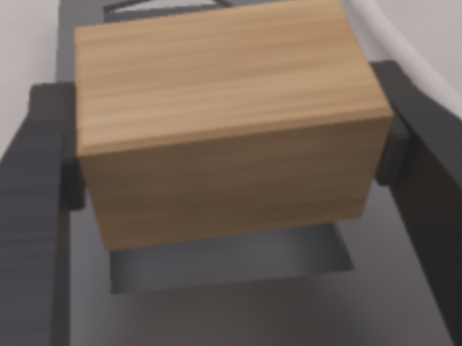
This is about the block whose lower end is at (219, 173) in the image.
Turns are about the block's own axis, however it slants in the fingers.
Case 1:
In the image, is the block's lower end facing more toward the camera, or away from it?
away
